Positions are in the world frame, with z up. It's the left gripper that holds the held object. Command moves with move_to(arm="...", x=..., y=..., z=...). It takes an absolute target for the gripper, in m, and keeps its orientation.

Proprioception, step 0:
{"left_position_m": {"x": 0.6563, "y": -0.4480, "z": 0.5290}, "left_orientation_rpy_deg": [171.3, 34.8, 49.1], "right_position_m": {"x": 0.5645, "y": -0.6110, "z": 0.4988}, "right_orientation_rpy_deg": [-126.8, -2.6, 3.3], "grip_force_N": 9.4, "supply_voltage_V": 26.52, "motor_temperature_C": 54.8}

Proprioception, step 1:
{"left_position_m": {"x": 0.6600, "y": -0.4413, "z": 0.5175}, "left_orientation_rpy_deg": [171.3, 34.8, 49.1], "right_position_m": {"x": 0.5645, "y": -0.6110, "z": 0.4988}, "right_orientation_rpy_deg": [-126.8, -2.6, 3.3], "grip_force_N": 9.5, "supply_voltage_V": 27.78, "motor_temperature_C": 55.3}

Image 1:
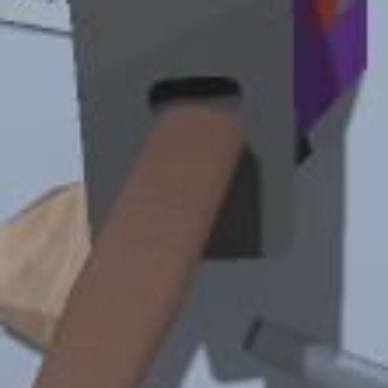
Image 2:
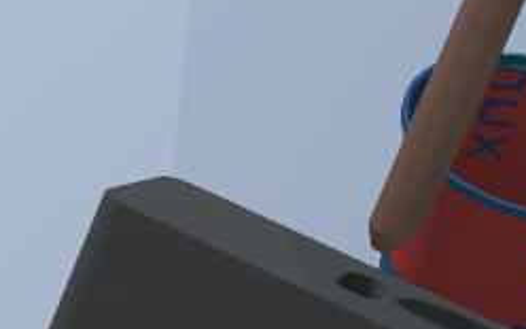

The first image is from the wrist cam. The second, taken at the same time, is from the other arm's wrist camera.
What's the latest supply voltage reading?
27.78 V
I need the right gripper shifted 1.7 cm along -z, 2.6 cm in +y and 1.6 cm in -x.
move_to(arm="right", x=0.5485, y=-0.5850, z=0.4818)
